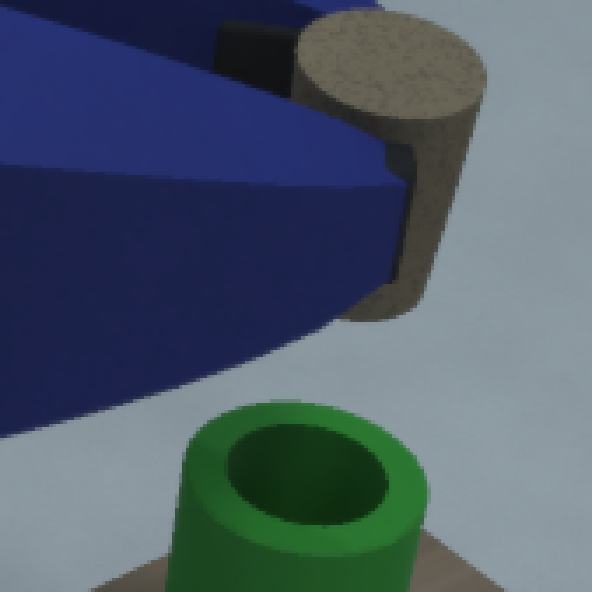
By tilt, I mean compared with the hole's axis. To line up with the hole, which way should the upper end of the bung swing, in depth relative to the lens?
Away from the lens
